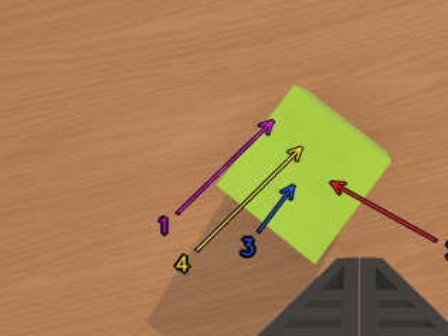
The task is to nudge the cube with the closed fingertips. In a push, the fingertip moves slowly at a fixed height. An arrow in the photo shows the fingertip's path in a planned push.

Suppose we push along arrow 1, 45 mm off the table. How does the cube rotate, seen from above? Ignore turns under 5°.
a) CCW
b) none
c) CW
c
